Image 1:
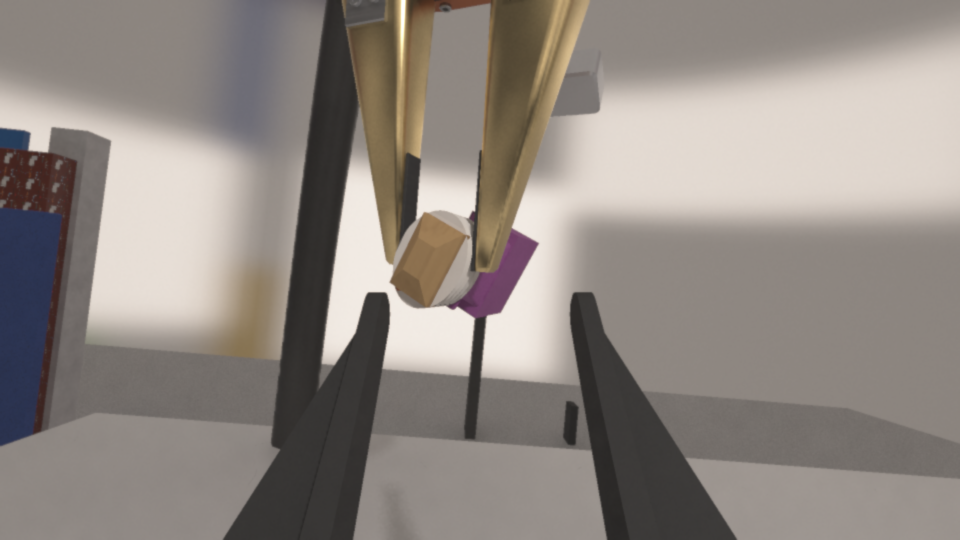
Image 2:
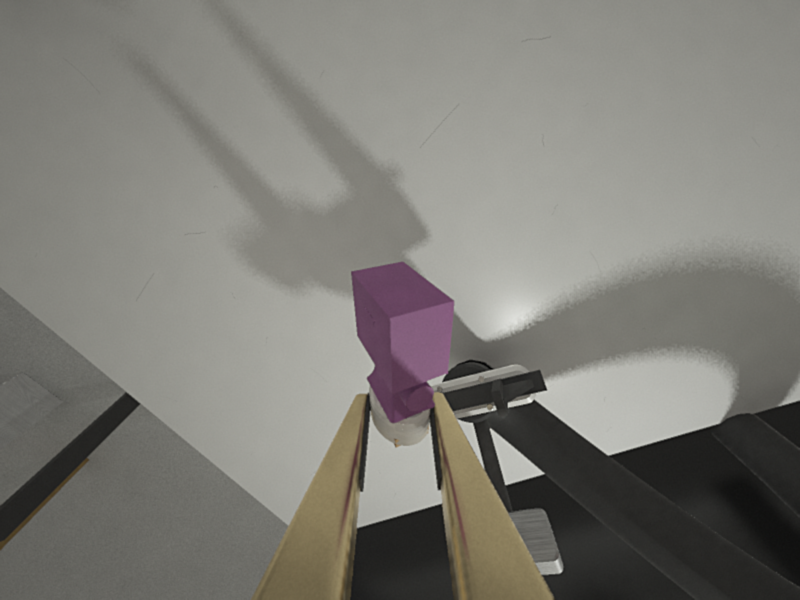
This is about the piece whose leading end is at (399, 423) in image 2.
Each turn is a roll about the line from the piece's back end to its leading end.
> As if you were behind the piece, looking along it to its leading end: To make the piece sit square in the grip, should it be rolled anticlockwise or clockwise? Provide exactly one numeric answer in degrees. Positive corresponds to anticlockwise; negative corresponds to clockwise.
-25.3

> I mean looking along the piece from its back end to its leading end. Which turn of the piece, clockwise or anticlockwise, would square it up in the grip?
Clockwise

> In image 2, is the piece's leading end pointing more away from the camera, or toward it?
Away

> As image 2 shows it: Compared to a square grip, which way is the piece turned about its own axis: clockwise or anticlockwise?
Anticlockwise

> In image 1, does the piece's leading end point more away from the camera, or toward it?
Toward
